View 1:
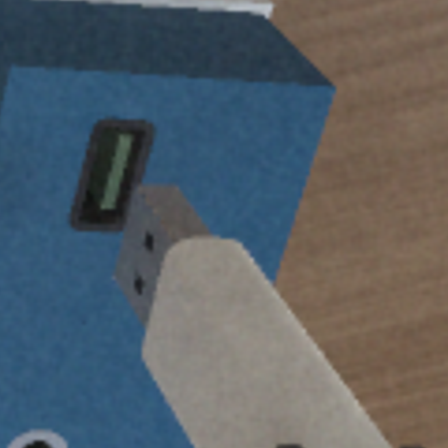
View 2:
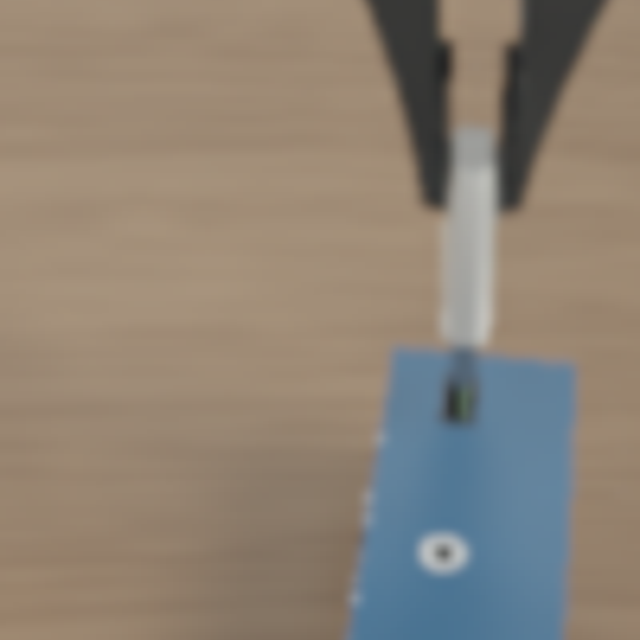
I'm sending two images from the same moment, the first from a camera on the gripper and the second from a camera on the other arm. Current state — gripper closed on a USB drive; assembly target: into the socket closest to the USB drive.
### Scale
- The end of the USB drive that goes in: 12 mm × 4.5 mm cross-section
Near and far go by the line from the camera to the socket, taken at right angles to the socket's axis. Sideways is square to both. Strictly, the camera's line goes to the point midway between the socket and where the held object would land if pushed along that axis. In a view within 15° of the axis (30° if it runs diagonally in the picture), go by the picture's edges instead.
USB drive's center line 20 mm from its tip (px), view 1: (225,355)
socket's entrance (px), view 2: (460,398)
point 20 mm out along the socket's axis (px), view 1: (188,285)
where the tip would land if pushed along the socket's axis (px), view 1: (110,182)
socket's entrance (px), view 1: (111,176)
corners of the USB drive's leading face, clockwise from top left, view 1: (134,182), (177,183), (154,278), (112,277)
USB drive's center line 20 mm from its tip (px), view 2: (467,283)
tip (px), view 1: (144,231)
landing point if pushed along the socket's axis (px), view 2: (460,401)

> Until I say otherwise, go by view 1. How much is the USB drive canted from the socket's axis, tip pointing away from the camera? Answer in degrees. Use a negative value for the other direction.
0
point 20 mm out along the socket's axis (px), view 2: (465,318)

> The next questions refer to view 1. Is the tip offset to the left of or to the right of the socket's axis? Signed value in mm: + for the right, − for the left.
-0.5

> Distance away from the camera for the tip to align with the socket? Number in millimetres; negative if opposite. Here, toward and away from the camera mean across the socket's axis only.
-0.6
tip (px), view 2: (462,364)
